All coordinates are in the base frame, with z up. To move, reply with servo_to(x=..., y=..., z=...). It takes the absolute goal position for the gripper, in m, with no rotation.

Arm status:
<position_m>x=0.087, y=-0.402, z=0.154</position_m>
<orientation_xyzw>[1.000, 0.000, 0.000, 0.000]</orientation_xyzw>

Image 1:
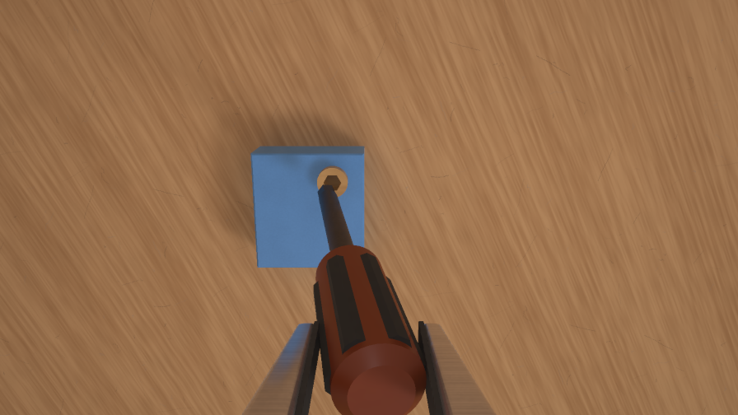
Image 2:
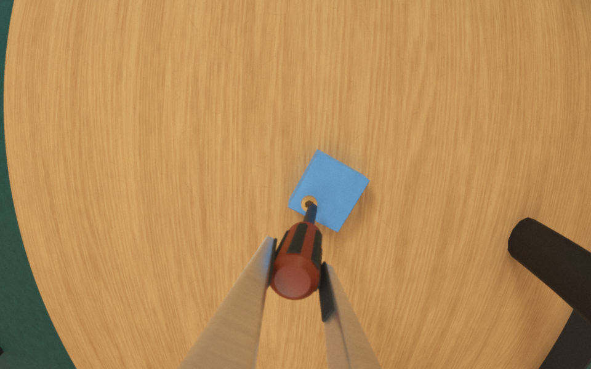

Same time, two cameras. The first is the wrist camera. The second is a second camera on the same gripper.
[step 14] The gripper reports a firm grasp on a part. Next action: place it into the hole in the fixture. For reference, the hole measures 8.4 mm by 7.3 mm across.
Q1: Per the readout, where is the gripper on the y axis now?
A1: -0.402 m
